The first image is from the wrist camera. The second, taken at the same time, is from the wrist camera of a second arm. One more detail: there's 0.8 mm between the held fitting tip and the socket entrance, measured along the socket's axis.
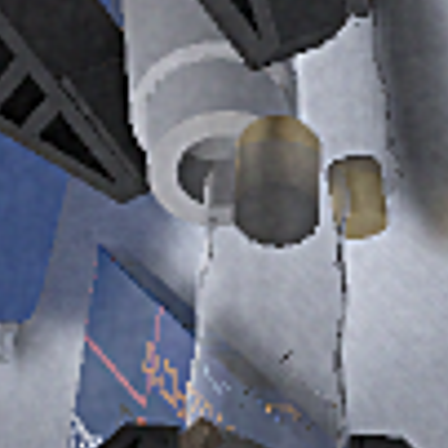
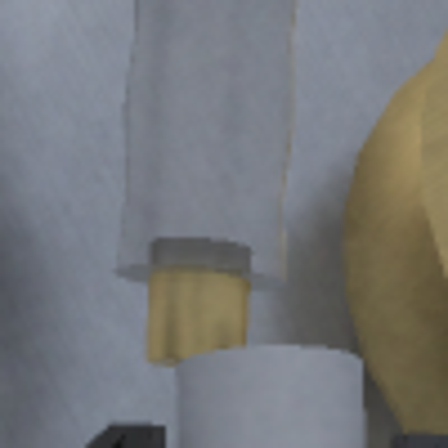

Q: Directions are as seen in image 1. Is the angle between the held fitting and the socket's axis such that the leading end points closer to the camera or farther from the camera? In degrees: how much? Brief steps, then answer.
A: If it were straight, the held fitting would be seen about 41° from end-on
It's seen about 41° from end-on
Its tail end leans 41 - 41 = 0°
=> 0°
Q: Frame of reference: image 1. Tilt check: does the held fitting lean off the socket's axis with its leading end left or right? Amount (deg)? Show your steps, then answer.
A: Leading end at [279, 146]
30 mm back along its center line: [269, 344]
If it were straight, that would be at [309, 342]
The difference has a component of 39.9 px left
At about 9.68 px/mm, that's 39.9 / 9.68 = 4.1 mm
Its tail end leans asin(4.1 / 30) = 8° that way, so its leading end points right
=> 8° right
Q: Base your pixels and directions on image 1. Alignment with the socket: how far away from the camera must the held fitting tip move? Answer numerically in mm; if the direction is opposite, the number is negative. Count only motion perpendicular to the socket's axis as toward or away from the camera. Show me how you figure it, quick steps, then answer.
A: Image 1: leading end at [279, 146], socket at [223, 171]
Image 2: leading end at [194, 365], socket at [269, 365]
Let g be the gap along the axis, d the offset away from image 1's camera, and s the offset to the right in image 1
s ≈ 6.8 mm
In image 1 it looks -2.0 mm out along the axis: 0.67 g + 0.75 d - 0.02 s = -2.0
In image 2 it looks 0.2 mm out along the axis: 0.98 g - 0.14 d - 0.14 s = 0.2
Solving: g = 0.7 mm, d = -3.1 mm
=> 3.1
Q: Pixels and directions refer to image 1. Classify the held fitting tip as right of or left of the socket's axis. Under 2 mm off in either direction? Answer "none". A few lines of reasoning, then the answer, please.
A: Leading end at [279, 146], socket at [223, 171]
Gap along the axis ≈ 0.8 mm
Pushed straight in, it lands at [278, 142]
Its miss has a component of 58.9 px right
Scale that way ≈ 8.65 px/mm
Offset = 58.9 / 8.65 = 6.8 mm
=> right
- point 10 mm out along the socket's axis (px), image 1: [230, 232]
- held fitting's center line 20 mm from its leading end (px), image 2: [207, 152]
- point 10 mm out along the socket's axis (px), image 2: [266, 260]
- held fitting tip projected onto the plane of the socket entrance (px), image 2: [195, 373]
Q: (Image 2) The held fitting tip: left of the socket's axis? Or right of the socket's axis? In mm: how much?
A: 7.0 mm left
